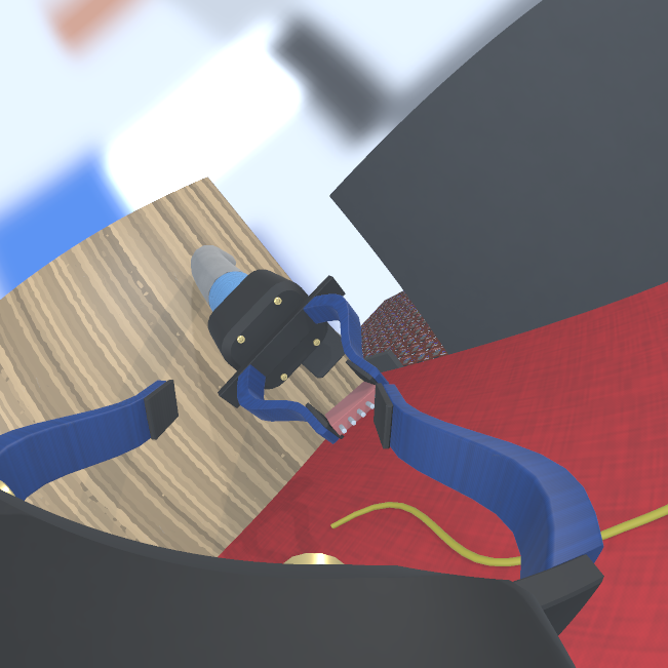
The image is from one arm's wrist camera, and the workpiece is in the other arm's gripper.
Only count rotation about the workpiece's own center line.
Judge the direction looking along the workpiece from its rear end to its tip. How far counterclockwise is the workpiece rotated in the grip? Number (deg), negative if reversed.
7
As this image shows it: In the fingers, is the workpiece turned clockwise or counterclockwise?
clockwise
